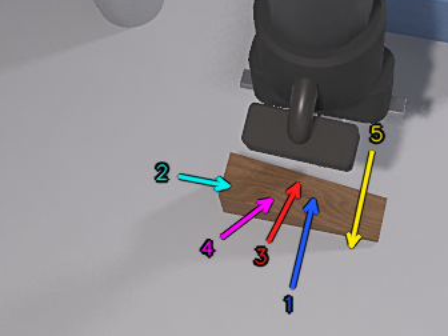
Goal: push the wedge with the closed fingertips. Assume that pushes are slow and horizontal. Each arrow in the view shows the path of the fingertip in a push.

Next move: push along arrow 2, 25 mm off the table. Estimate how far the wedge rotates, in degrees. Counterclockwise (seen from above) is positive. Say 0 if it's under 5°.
0
